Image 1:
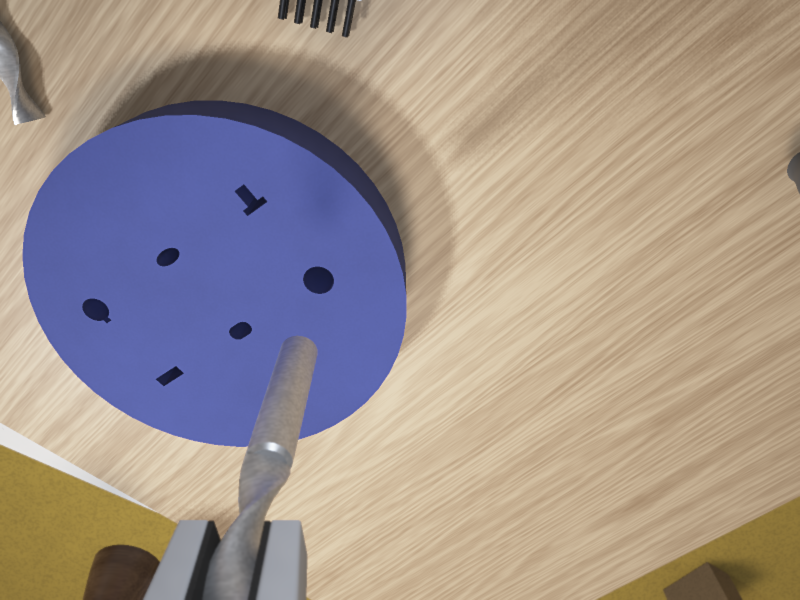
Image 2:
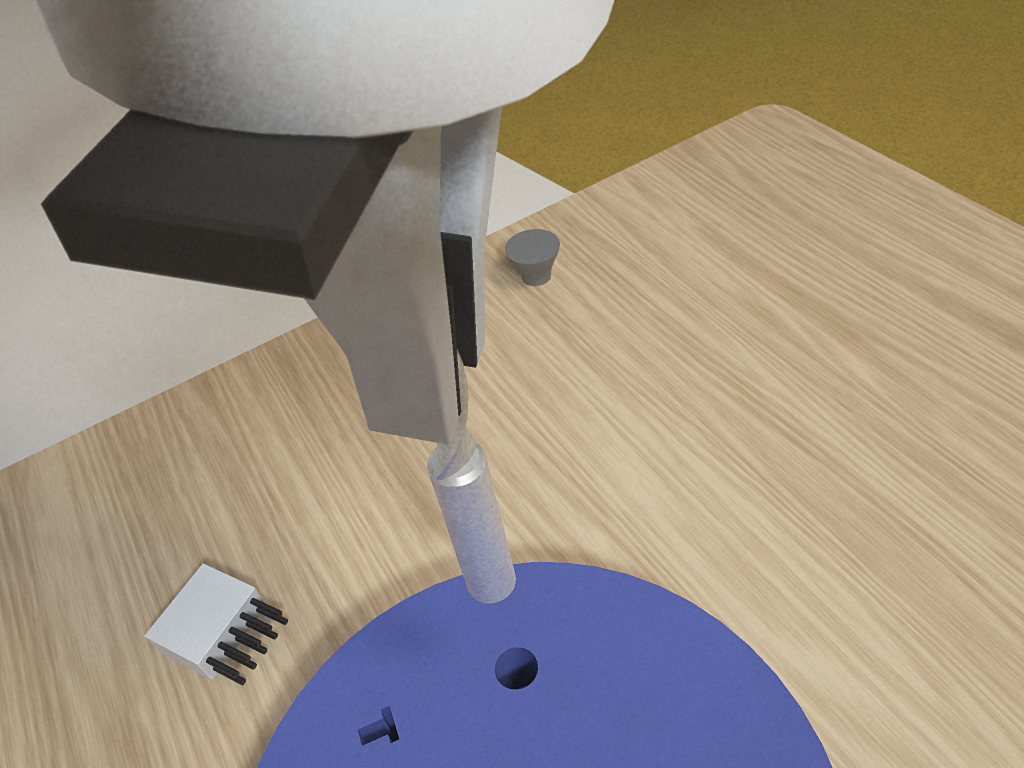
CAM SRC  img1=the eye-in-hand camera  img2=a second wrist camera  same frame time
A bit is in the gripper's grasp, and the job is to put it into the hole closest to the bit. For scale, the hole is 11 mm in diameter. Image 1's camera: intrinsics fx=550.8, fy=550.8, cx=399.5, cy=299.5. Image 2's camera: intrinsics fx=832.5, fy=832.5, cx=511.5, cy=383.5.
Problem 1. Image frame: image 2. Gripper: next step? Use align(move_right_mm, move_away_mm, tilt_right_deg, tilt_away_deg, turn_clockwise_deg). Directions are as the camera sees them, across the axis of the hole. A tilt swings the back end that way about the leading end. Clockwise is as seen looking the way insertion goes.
align(0.0, 0.0, 0, 0, 0)
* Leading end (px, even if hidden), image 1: (299, 349)
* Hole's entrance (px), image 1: (318, 280)
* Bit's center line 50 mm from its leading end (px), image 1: (262, 484)
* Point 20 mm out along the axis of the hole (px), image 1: (310, 308)
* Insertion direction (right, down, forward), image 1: [0.00, -0.49, 0.87]
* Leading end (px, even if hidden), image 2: (491, 583)
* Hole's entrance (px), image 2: (516, 668)
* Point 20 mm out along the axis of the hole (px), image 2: (505, 632)
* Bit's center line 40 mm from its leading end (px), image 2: (459, 472)
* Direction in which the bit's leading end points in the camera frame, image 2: [0.13, 0.67, 0.73]
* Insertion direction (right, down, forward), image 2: [0.13, 0.67, 0.73]
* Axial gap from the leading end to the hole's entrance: 43 mm
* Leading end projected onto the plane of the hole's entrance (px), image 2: (516, 668)
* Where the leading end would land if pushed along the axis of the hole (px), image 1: (318, 280)
